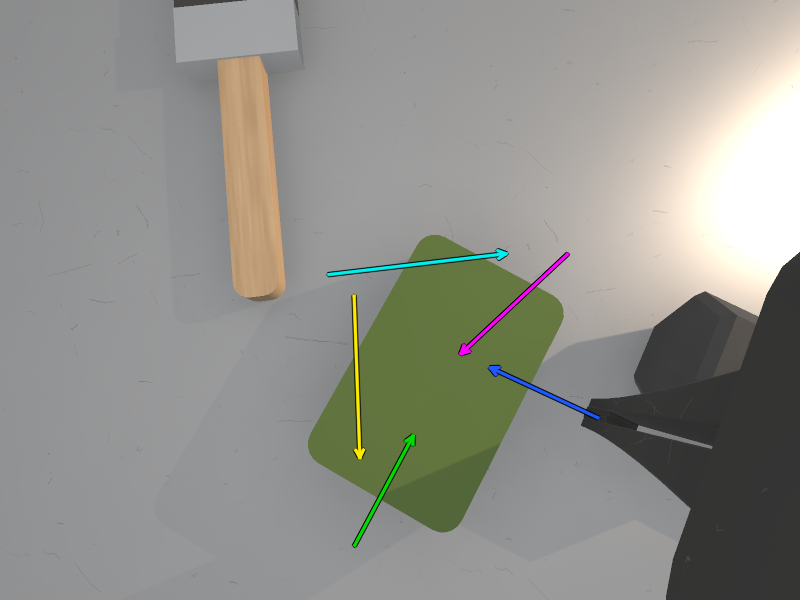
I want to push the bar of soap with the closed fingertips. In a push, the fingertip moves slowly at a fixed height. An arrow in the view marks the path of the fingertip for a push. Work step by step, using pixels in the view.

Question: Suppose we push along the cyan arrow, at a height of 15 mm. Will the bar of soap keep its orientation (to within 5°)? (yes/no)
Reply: Center of mass: (435, 375)
Path: (328, 274) to (505, 253)
Looking along the push, its line passes 44 mm left of the center of mass.
Pushing on the left turns it clockwise.
Answer: no
